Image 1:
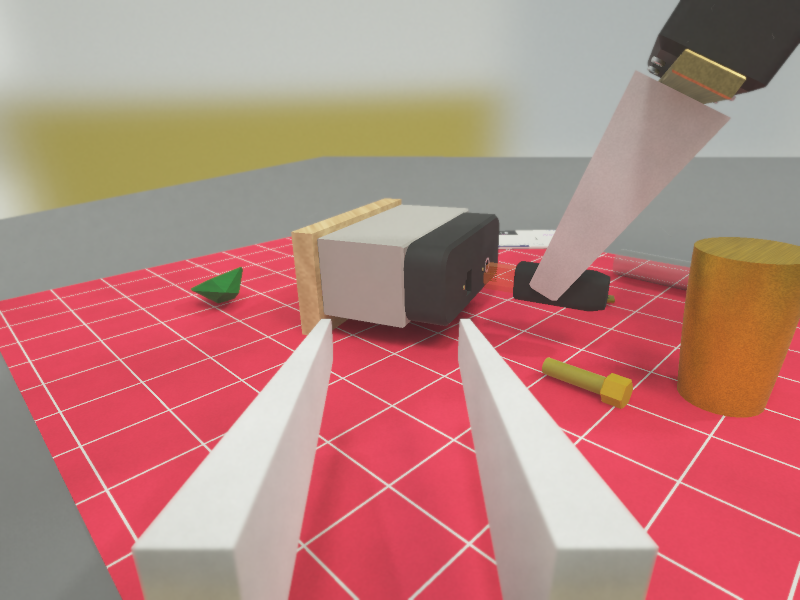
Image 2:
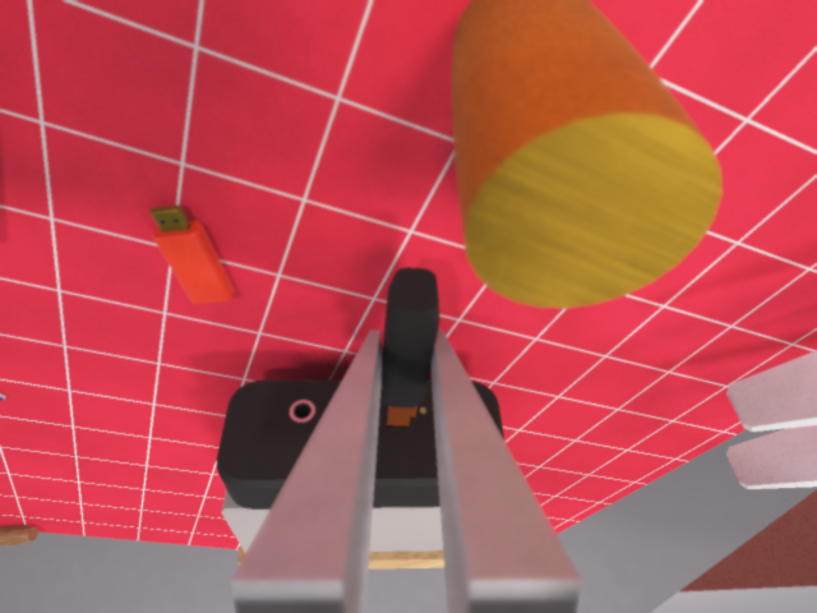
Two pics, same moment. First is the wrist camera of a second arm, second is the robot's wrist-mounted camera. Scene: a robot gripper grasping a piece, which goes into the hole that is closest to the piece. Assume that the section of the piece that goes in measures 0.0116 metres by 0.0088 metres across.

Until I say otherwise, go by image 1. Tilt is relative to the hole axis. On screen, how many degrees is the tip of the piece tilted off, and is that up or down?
2°, up
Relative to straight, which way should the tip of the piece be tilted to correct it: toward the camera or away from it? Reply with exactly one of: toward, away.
toward
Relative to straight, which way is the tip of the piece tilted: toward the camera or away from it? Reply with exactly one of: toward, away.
away
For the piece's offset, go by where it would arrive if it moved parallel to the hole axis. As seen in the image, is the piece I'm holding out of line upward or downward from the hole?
upward
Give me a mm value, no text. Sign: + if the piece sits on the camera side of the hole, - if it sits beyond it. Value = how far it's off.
1.5
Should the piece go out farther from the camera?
Yes
